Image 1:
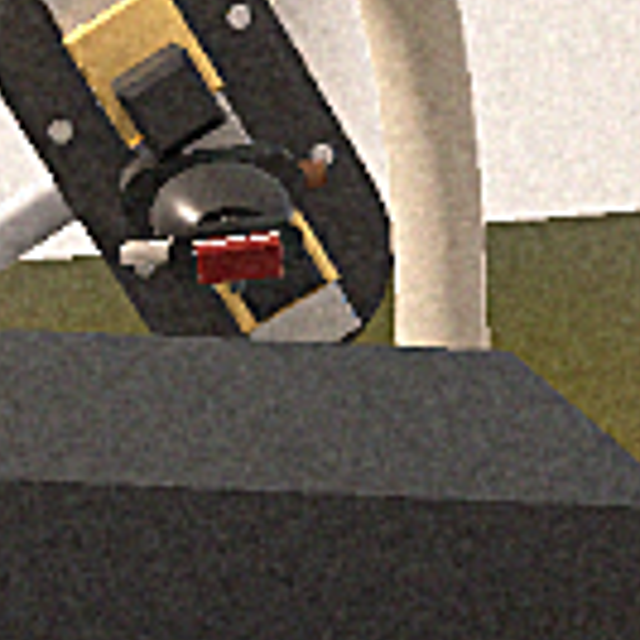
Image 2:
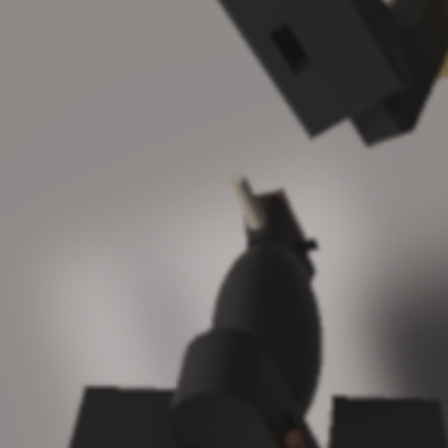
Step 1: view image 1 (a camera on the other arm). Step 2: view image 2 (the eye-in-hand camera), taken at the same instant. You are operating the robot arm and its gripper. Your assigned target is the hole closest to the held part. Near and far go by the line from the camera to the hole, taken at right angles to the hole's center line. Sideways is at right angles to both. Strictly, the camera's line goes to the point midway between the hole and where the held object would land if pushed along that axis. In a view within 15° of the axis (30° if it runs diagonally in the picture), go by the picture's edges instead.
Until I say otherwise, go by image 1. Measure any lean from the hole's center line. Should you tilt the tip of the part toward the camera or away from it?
toward

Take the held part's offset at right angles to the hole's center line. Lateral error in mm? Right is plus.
4.8 mm

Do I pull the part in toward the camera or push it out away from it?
Push it out away from the camera, 1.1 mm.

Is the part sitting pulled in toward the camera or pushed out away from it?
Pulled in toward the camera, 1.1 mm.
